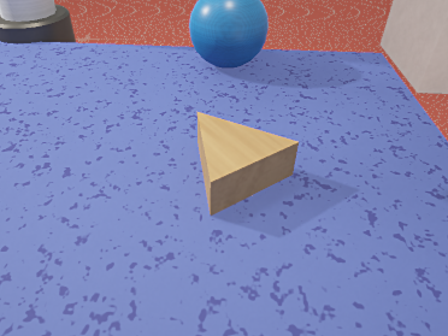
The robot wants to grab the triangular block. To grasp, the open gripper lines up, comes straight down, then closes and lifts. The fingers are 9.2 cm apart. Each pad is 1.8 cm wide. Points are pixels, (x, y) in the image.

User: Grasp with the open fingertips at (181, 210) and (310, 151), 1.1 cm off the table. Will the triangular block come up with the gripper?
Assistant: Yes.
